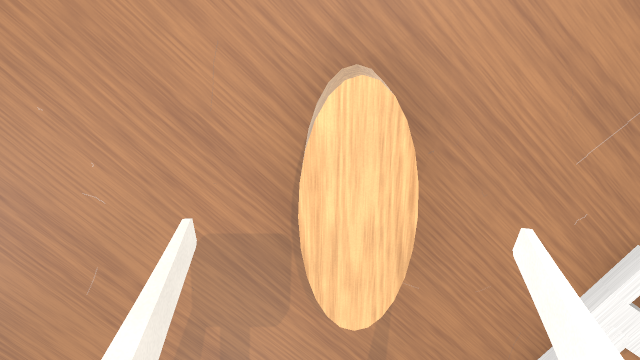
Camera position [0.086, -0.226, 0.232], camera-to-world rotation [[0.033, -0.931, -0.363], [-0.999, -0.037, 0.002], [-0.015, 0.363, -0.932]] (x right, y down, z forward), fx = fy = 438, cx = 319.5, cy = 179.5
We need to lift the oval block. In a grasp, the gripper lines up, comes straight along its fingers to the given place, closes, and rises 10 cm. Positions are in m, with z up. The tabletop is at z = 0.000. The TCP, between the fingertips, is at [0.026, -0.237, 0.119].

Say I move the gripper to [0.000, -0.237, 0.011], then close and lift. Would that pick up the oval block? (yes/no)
yes

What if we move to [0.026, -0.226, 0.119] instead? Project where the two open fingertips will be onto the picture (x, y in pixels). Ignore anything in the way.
[157, 228] and [479, 237]
